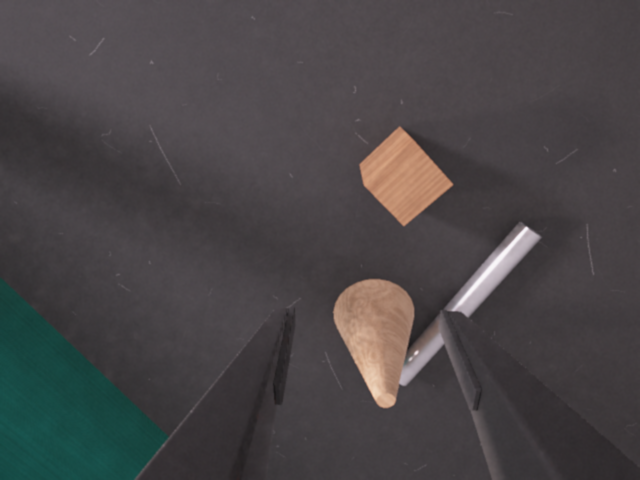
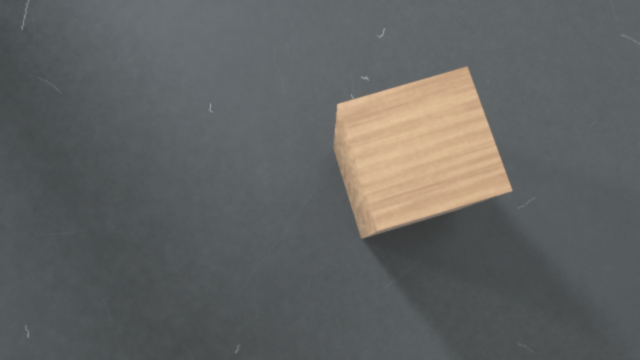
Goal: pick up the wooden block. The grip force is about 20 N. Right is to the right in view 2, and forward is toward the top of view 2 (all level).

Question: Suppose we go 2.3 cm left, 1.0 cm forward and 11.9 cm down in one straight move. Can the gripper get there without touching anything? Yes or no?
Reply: Yes
